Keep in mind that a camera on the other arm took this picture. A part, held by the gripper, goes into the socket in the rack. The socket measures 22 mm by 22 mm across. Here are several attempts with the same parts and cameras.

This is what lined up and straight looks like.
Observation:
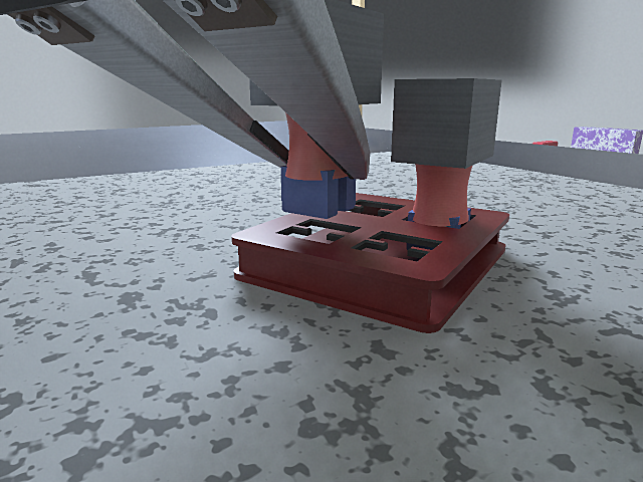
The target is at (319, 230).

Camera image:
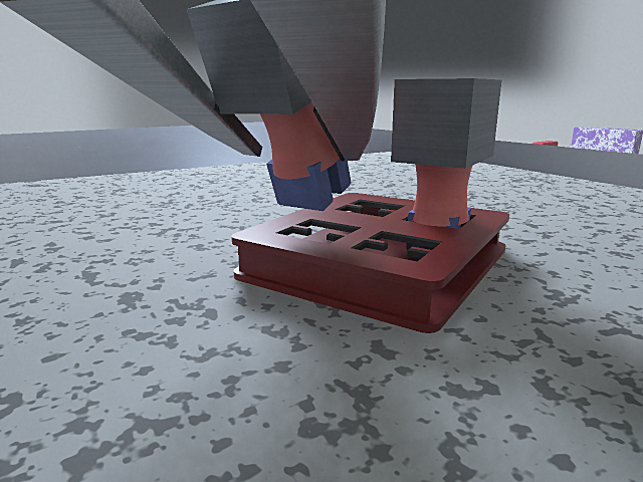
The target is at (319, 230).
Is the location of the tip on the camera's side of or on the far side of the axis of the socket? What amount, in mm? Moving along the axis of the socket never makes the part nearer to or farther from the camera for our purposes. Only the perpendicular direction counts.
Camera's side, 2 mm
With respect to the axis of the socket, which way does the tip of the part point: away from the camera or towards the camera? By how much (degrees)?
Away, 15 degrees
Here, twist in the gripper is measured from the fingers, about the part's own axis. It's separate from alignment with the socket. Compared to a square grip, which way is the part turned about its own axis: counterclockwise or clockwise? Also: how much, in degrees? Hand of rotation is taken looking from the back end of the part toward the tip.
Clockwise, 13 degrees
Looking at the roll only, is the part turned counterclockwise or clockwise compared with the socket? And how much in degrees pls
Clockwise, 1 degree
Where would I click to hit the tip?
(315, 195)
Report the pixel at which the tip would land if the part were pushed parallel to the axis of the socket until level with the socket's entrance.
(315, 232)

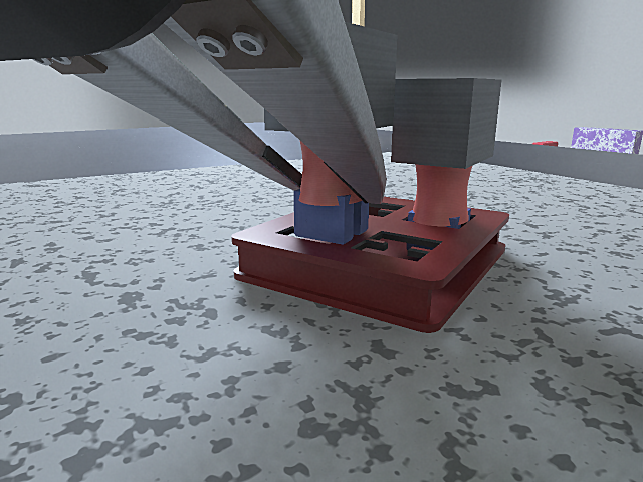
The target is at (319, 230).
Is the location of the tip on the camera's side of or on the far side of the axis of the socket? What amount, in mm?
Camera's side, 6 mm
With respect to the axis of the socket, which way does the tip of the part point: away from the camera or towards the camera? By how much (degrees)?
0 degrees
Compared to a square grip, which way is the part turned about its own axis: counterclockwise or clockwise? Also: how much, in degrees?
Counterclockwise, 3 degrees
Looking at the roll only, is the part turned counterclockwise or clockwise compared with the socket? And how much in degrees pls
Counterclockwise, 3 degrees
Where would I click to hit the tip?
(332, 233)
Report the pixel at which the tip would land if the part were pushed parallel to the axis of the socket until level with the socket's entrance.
(332, 234)

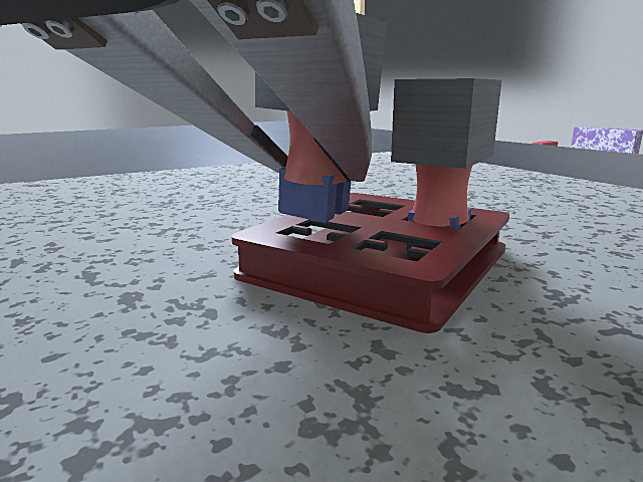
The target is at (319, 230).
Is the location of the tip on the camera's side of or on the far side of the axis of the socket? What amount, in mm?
Far side, 3 mm
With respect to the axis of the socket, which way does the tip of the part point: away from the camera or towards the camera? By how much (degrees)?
Away, 2 degrees
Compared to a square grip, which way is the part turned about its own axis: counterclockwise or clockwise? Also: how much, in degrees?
0 degrees
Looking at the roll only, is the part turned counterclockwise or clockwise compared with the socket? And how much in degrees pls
Counterclockwise, 6 degrees
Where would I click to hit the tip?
(314, 211)
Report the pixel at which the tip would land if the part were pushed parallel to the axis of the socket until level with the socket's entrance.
(314, 228)

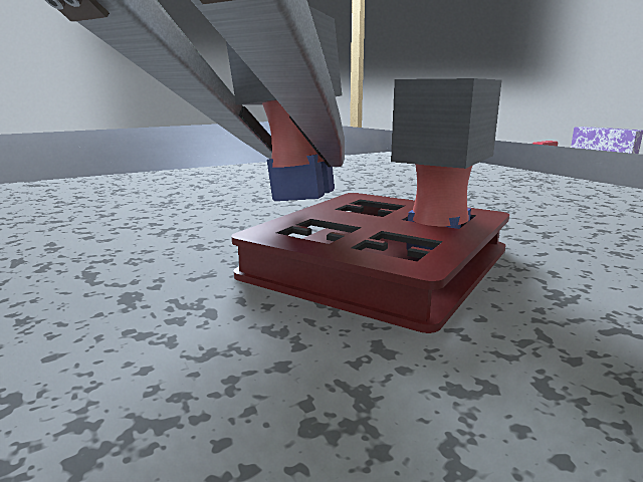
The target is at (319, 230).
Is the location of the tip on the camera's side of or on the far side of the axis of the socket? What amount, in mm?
Far side, 18 mm
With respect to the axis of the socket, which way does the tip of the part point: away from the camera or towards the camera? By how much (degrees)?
Towards, 4 degrees
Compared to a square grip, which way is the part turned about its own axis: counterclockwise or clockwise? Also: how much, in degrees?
Counterclockwise, 13 degrees
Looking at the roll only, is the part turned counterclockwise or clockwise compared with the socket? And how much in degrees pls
Counterclockwise, 13 degrees
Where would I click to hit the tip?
(304, 195)
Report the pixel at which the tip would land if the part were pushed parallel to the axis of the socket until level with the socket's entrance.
(305, 217)

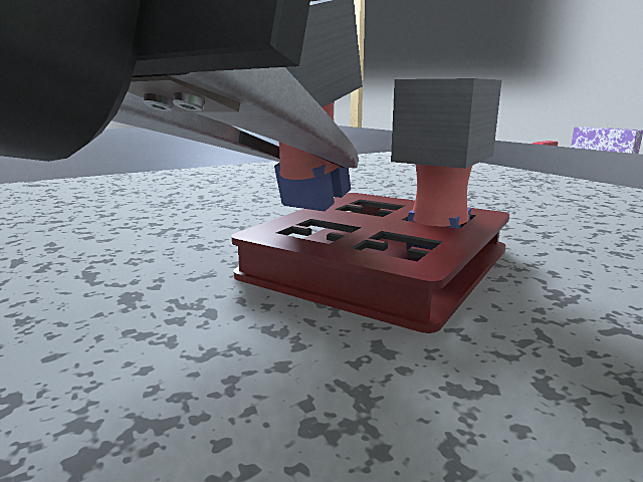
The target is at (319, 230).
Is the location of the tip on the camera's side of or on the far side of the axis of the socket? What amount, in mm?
Far side, 10 mm
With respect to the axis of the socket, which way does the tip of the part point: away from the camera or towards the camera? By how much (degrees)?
Away, 11 degrees
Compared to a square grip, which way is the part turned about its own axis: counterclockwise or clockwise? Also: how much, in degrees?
0 degrees
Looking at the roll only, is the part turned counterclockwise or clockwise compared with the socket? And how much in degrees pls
0 degrees
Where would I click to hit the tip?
(317, 198)
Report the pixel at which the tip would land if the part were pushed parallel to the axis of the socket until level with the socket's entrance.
(317, 223)

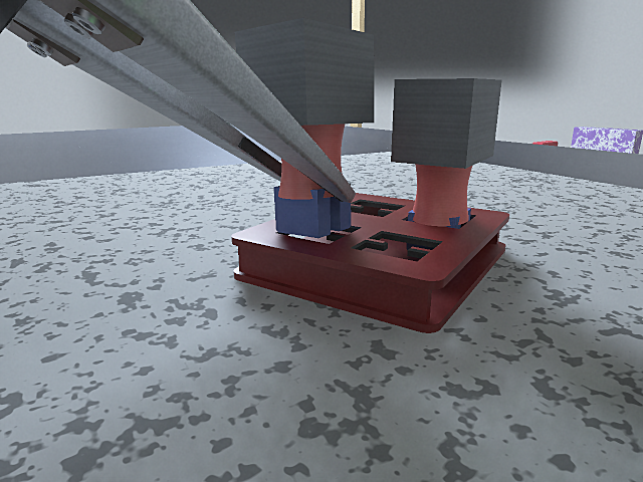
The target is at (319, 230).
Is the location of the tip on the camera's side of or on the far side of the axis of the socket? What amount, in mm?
Camera's side, 3 mm
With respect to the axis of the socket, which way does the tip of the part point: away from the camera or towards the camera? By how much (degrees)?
Towards, 4 degrees
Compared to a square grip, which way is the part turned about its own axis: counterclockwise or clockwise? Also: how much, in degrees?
Counterclockwise, 15 degrees
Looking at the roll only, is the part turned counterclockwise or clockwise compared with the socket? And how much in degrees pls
Clockwise, 4 degrees
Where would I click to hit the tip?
(314, 230)
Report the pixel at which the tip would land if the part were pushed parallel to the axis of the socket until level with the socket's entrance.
(314, 232)

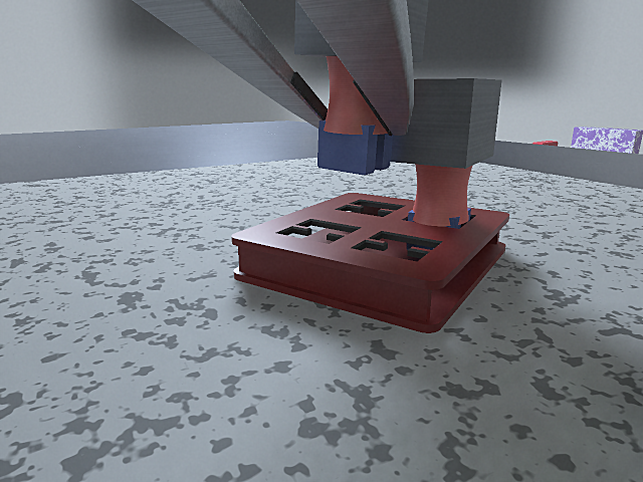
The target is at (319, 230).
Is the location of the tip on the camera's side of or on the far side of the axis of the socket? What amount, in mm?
Far side, 4 mm
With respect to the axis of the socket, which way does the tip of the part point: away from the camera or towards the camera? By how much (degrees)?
Away, 1 degree
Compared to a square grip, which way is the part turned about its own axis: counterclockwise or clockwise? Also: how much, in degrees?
0 degrees
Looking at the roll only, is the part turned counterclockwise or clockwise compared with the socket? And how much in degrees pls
0 degrees
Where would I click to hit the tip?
(354, 168)
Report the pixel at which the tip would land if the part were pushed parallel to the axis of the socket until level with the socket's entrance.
(352, 227)
